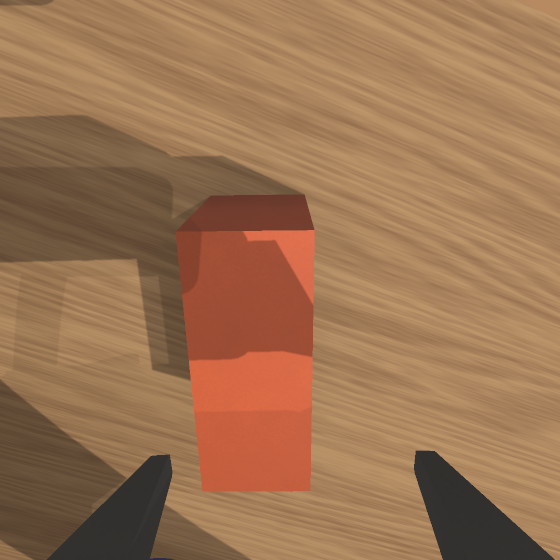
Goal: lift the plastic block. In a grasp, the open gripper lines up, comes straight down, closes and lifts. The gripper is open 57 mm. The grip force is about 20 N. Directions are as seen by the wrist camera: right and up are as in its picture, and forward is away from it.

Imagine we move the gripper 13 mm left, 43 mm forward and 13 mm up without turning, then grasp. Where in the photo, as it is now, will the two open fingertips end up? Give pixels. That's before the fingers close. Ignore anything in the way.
(165, 369) and (334, 365)

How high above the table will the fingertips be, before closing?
52 mm

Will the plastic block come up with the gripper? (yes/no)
yes

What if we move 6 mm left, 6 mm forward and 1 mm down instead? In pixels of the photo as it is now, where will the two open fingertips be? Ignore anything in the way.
(152, 455) and (381, 451)

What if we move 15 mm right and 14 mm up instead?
(234, 402) and (478, 397)
